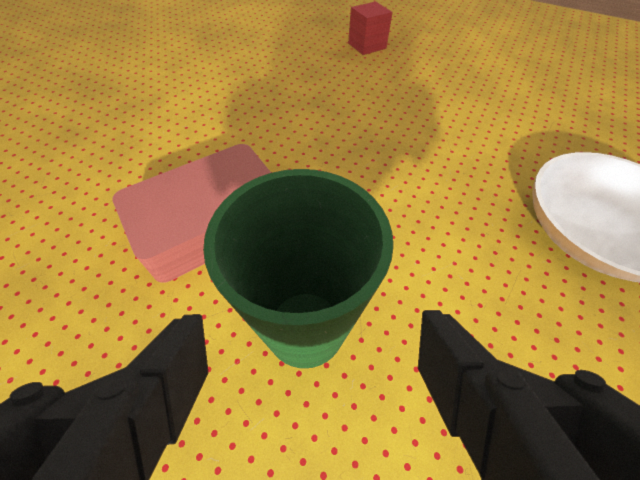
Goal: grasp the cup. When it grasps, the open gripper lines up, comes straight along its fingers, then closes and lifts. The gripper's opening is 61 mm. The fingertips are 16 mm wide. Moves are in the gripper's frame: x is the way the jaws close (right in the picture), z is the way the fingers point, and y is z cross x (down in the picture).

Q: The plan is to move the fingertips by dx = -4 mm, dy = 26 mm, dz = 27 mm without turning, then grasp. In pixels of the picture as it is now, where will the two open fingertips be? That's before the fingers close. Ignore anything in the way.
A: (223, 364) and (381, 361)

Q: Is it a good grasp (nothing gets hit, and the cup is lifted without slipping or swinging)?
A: No
